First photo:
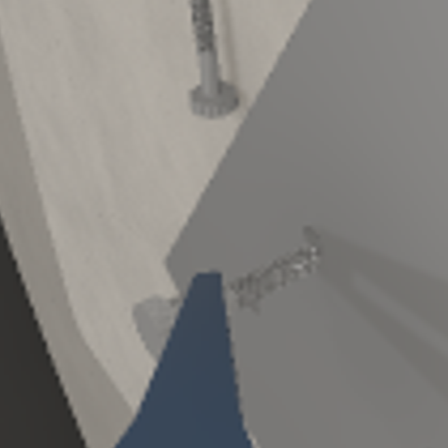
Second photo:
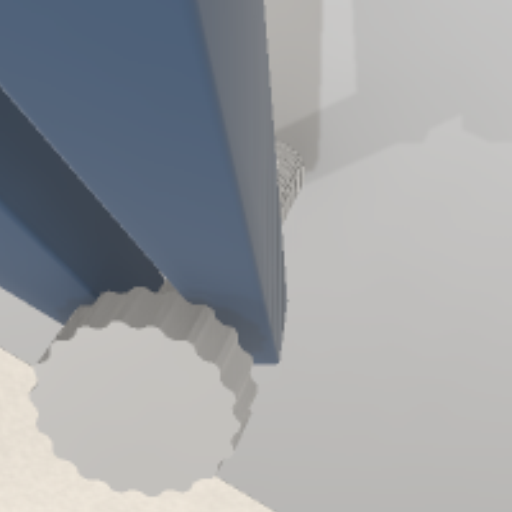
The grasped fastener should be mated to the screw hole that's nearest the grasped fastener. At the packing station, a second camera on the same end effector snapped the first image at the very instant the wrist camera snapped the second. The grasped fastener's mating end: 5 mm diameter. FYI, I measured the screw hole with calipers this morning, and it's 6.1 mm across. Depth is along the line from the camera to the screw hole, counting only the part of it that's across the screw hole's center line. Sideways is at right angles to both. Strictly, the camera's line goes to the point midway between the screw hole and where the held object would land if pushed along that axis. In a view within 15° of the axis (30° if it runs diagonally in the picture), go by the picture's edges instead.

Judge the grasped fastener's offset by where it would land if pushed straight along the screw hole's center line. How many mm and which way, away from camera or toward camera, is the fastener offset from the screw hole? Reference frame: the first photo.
2.1 mm away from the camera.

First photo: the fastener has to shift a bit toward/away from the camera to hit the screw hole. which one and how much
toward, 2.1 mm

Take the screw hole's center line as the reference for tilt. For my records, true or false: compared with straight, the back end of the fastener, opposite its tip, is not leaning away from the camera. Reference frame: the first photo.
True

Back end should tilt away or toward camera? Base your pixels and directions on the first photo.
away

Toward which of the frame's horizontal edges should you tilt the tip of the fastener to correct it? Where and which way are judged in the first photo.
Toward the bottom edge

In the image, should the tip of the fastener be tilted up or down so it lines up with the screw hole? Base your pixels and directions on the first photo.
down
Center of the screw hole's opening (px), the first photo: (312, 240)
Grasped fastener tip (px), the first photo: (311, 257)
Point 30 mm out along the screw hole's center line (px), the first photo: (164, 306)
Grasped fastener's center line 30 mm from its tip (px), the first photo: (170, 327)
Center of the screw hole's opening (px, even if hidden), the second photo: (231, 165)
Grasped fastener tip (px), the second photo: (273, 168)
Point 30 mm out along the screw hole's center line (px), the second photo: (120, 403)
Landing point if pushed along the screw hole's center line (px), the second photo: (275, 164)
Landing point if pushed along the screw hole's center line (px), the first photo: (314, 255)
